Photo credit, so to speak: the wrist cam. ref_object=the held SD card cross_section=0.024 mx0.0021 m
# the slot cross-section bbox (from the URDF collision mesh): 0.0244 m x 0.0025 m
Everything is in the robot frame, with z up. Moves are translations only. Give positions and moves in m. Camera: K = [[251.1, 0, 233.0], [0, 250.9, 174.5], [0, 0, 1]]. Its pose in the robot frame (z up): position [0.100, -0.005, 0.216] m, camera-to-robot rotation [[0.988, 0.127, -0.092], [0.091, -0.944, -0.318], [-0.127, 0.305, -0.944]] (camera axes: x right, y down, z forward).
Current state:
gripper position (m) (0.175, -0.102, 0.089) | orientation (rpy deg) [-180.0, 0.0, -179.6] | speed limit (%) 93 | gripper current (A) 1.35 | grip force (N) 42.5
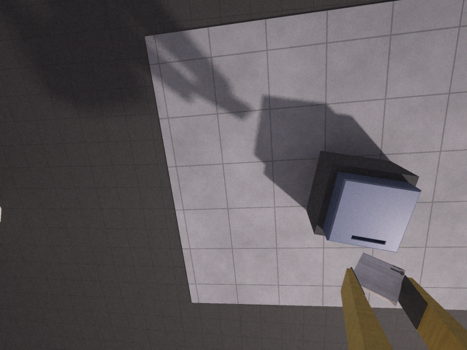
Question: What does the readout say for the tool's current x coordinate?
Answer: 0.175

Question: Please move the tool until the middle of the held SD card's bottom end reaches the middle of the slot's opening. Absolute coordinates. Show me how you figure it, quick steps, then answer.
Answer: Now at (0.175, -0.102, 0.089)
Move by (0.003, -0.003, -0.032)
x: 0.175 + 0.003 = 0.178
y: -0.102 - 0.003 = -0.105
z: 0.089 - 0.032 = 0.057
Answer: (0.178, -0.105, 0.057)

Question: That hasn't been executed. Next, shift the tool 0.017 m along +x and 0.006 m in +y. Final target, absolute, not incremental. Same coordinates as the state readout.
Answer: (0.192, -0.096, 0.089)
